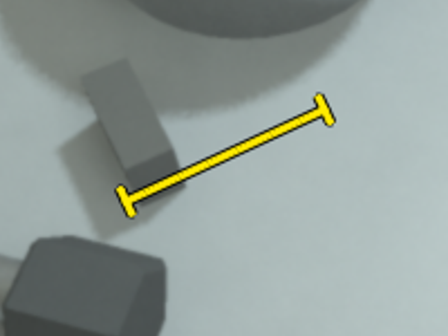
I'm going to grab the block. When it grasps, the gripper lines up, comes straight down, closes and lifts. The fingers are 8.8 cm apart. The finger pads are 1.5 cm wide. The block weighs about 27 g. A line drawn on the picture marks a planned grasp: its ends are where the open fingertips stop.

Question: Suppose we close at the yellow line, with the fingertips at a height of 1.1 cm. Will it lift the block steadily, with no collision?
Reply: No.
